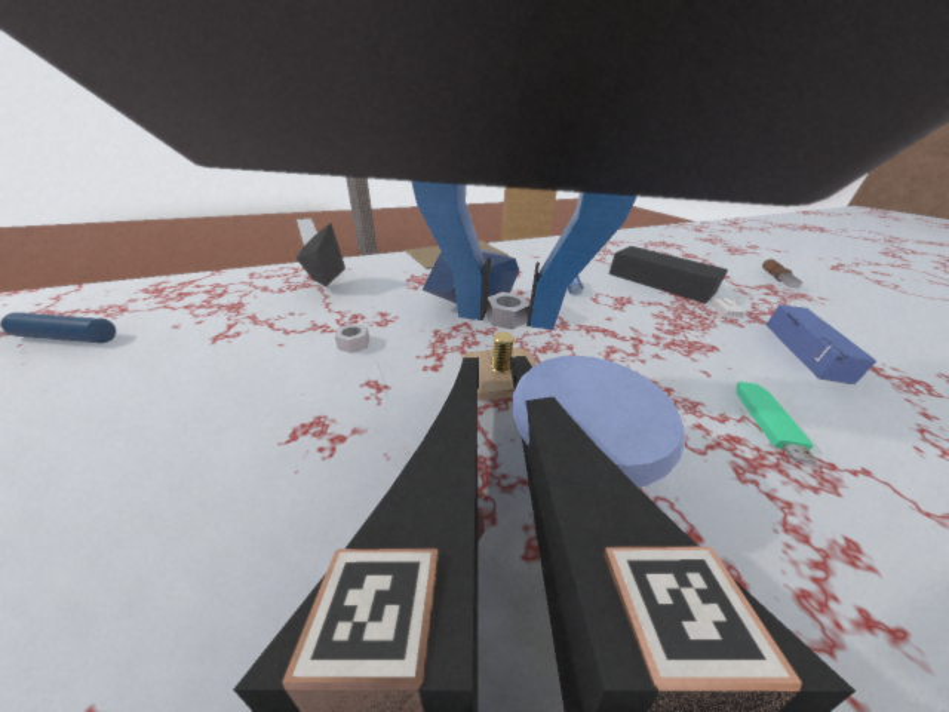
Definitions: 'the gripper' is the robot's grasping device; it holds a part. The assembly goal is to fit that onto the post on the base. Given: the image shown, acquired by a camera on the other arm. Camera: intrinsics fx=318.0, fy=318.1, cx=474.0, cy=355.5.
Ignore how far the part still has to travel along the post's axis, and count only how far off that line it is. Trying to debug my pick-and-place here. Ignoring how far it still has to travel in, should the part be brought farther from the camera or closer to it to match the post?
Farther
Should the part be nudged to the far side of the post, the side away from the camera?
Yes
